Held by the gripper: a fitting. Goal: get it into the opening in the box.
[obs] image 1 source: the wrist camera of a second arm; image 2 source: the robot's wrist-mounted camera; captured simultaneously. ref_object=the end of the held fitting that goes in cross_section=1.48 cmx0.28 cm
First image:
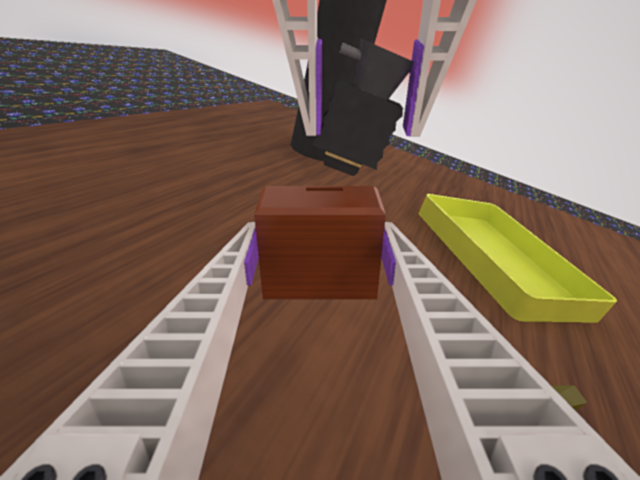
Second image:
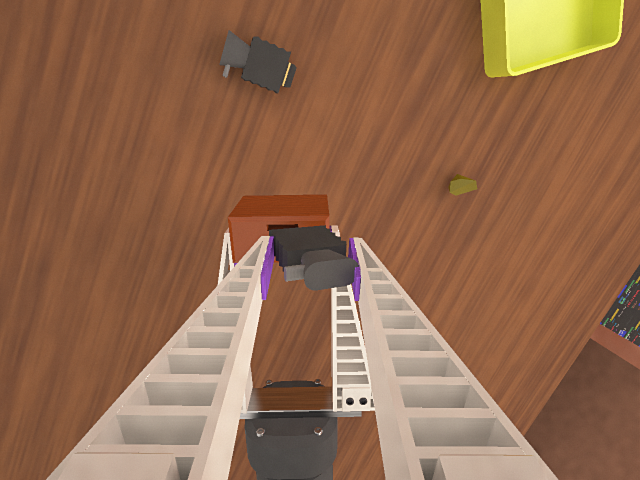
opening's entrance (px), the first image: (324, 189)
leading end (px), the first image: (338, 169)
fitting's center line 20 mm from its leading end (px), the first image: (358, 122)
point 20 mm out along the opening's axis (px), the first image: (324, 141)
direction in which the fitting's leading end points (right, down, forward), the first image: [-0.35, 0.81, 0.48]
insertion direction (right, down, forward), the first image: [0.00, 0.86, 0.51]
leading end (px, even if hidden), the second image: (293, 232)
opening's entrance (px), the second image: (282, 227)
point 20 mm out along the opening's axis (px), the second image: (278, 243)
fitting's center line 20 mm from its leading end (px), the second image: (307, 248)
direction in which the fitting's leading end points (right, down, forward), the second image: [-0.36, -0.33, 0.87]
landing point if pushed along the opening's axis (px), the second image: (294, 226)
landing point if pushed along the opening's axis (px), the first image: (338, 188)
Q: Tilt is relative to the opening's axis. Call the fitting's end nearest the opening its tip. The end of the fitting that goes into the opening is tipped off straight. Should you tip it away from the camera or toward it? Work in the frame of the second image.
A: toward
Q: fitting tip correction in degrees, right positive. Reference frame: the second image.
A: 20
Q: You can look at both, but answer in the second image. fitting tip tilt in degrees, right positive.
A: -20
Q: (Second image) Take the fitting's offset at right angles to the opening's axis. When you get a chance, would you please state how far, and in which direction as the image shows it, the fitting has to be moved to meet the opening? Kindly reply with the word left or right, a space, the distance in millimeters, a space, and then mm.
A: left 6 mm
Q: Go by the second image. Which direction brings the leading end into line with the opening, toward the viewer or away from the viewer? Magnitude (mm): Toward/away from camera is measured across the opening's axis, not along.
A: 2 mm away
